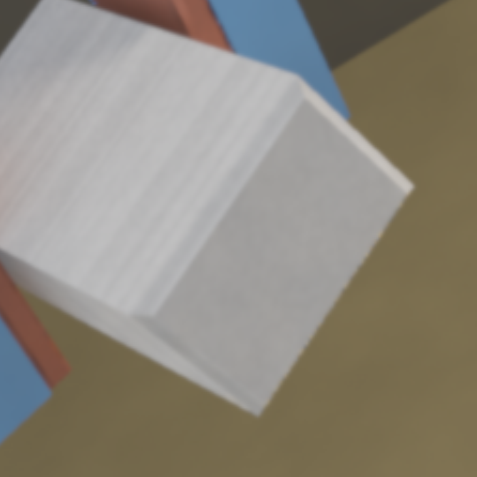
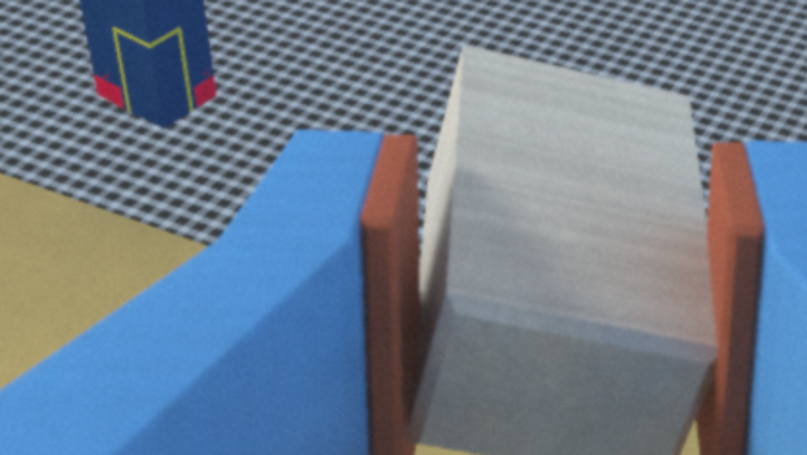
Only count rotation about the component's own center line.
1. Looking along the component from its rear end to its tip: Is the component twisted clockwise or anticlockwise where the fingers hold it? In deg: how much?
clockwise, 14°
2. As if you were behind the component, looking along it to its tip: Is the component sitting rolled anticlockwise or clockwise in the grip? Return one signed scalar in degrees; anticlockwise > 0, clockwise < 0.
-14
